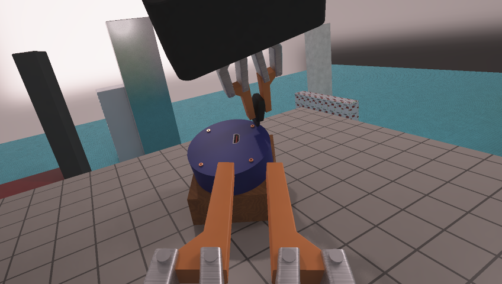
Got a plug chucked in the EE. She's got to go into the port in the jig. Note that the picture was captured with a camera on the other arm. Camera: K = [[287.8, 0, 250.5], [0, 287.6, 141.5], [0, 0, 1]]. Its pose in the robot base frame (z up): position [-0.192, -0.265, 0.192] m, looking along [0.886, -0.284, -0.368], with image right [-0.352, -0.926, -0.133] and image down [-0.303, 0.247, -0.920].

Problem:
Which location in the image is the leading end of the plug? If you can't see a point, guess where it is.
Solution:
(256, 122)
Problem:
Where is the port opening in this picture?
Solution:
(236, 138)
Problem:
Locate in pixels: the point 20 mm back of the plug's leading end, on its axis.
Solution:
(257, 108)
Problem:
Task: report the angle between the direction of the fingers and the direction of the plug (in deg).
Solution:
15.4 deg
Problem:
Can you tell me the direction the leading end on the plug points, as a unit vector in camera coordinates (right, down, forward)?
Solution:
[-0.07, 0.75, 0.66]
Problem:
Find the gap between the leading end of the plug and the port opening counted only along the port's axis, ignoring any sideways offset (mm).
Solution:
1 mm
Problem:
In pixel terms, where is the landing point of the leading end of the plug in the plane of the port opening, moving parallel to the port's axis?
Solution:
(256, 123)
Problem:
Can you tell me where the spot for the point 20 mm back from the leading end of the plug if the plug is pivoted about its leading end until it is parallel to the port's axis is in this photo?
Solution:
(253, 108)
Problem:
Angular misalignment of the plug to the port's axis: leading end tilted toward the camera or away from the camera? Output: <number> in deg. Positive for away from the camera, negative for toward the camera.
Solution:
2.4
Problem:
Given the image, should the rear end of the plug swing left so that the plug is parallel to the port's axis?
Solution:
Yes
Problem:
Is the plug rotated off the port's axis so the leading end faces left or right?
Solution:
Left
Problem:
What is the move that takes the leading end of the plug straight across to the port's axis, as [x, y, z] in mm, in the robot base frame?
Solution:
[-10.7, 29.2, -7.7]
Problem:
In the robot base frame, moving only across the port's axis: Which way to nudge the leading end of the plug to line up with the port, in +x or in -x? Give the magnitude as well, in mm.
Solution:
-x, 11 mm
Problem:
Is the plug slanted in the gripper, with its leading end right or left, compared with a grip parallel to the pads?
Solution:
Left
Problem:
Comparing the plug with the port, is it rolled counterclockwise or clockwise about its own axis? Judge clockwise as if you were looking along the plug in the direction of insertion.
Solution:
Counterclockwise
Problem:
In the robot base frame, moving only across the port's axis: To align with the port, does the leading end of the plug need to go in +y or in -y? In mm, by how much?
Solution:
+y, 29 mm
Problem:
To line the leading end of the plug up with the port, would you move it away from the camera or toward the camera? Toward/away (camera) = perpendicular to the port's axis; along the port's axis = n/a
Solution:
Toward
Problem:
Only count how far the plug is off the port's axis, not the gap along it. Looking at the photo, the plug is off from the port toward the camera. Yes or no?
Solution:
No
